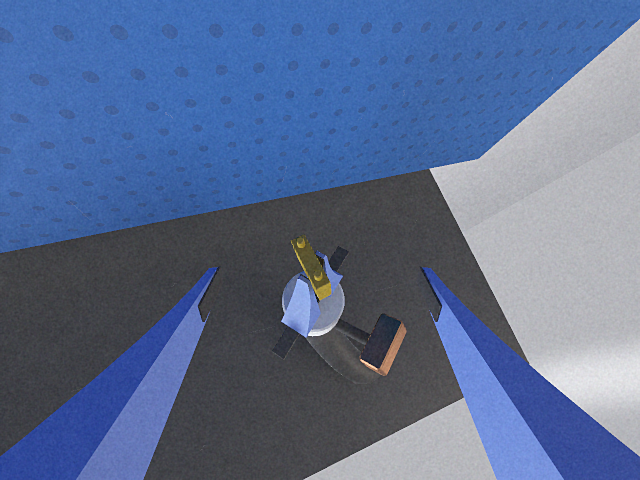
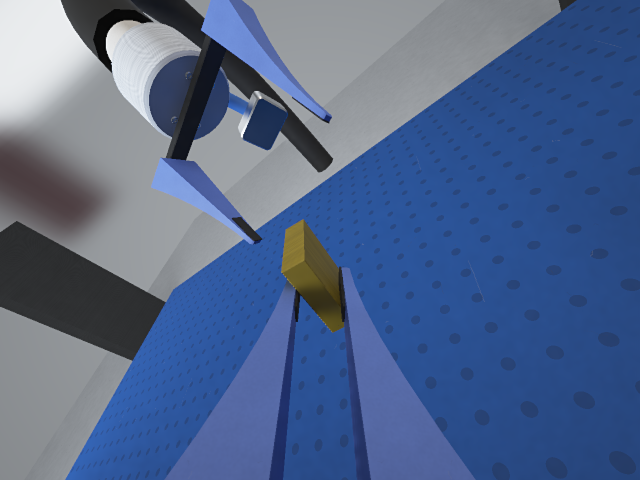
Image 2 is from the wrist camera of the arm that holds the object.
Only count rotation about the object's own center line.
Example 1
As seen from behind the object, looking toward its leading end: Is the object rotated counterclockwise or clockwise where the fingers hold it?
Counterclockwise
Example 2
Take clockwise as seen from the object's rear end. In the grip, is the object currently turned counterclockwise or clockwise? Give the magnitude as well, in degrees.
31.7 deg counterclockwise
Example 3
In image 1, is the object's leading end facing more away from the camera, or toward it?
Toward
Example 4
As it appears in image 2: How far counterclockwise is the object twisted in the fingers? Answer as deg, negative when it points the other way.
31.7
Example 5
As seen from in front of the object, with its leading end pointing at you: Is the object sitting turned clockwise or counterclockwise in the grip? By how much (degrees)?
31.7 deg clockwise
